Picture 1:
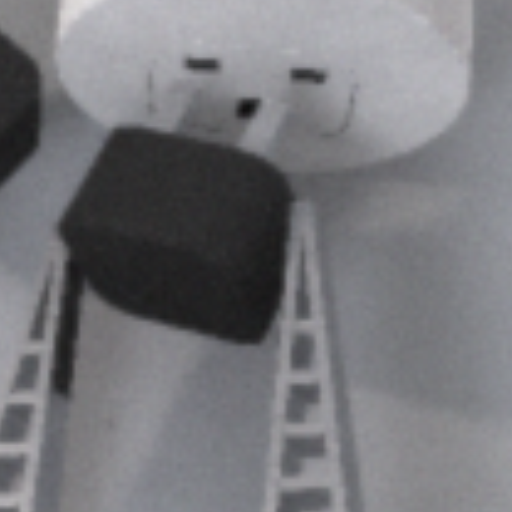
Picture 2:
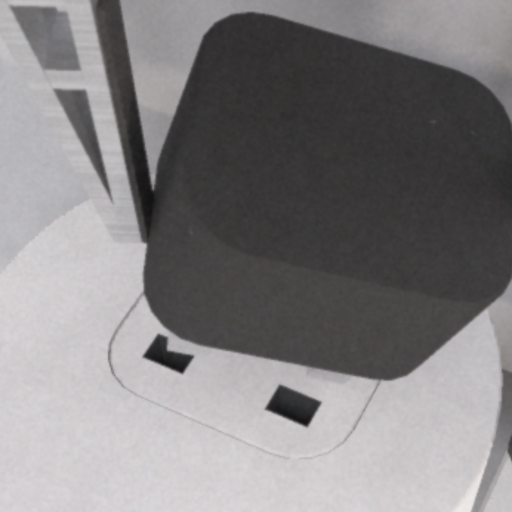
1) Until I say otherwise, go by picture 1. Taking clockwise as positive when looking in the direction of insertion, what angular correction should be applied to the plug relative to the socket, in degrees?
24°

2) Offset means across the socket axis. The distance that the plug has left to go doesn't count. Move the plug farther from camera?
No

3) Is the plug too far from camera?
Yes

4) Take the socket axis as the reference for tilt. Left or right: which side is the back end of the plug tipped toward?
Left

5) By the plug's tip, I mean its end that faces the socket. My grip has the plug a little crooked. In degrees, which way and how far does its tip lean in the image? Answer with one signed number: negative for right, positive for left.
-22°

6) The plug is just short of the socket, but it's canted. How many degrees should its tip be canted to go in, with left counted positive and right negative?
+22°
